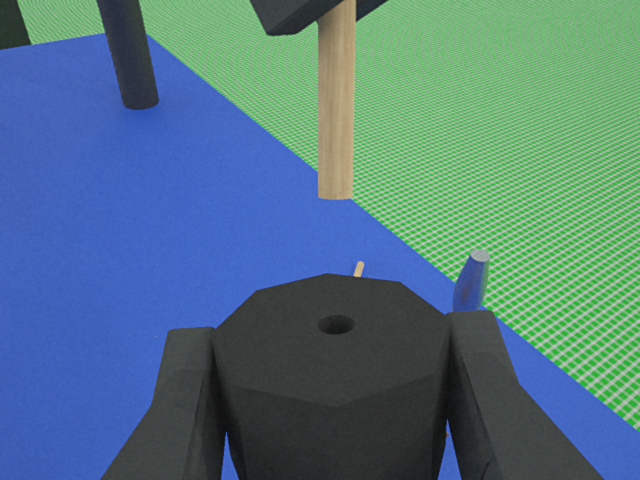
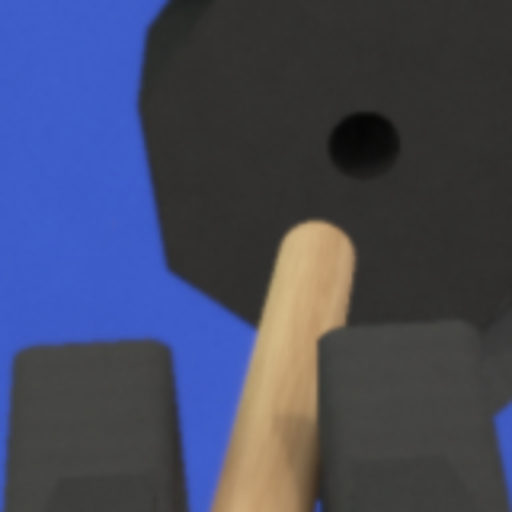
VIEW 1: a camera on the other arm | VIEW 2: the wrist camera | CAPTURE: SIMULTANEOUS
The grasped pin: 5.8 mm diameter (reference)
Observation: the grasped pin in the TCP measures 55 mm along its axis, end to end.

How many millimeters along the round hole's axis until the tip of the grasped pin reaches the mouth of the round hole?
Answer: 21.3 mm
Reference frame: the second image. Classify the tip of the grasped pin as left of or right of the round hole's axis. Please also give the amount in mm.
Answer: 6.0 mm left
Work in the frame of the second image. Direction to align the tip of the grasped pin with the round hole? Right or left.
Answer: right
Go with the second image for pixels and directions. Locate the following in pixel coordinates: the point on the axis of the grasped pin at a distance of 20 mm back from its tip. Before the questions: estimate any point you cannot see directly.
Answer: (292, 373)
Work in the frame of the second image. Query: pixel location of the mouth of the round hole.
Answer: (364, 146)
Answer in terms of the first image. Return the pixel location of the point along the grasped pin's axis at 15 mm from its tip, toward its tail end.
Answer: (336, 104)
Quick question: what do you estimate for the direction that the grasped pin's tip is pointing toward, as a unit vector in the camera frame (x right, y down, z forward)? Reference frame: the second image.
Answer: [0.15, -0.29, 0.94]
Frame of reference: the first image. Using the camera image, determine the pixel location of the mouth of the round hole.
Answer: (336, 324)
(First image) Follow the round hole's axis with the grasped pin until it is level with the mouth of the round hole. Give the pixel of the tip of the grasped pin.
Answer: (341, 307)
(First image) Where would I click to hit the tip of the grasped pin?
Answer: (335, 196)
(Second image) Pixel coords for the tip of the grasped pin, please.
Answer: (317, 257)
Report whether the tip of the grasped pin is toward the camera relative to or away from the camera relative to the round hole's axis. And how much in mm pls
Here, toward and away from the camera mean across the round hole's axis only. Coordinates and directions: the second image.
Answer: 0.7 mm away
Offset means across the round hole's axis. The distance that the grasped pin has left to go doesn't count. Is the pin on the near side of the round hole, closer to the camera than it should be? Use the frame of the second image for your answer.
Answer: No
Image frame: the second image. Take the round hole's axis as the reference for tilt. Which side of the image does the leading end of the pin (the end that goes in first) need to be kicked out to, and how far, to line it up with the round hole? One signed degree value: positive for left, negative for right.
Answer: 9°
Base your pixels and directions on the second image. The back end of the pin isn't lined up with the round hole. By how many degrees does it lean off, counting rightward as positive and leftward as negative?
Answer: -9°
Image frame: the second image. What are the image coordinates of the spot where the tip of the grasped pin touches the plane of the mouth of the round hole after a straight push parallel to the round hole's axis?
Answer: (300, 168)
